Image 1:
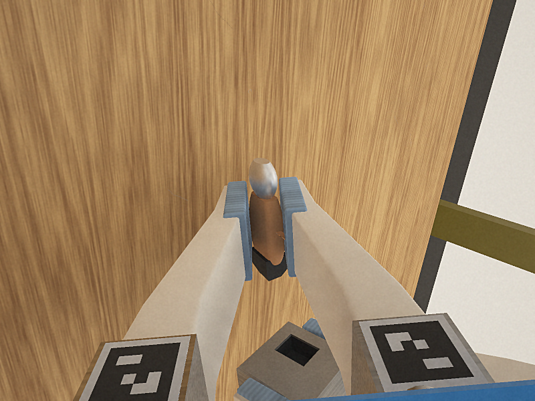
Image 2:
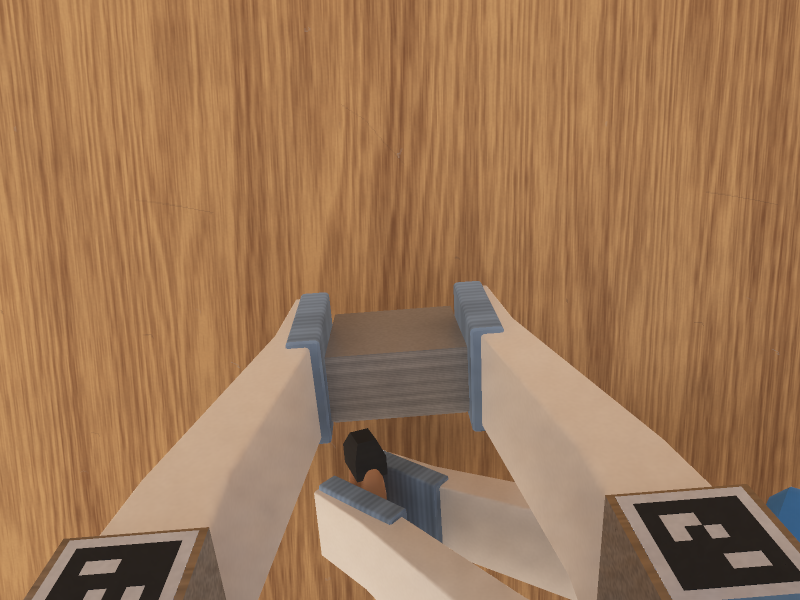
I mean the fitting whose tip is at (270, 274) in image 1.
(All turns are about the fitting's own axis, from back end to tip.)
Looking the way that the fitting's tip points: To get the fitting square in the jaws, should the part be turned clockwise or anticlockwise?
Clockwise
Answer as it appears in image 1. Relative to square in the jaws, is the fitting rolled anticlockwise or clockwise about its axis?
Anticlockwise
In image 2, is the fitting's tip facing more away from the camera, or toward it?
Toward
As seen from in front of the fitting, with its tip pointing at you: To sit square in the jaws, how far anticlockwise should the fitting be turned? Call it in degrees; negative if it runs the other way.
28
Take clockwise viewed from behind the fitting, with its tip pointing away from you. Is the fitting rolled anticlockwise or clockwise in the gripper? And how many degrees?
28° anticlockwise
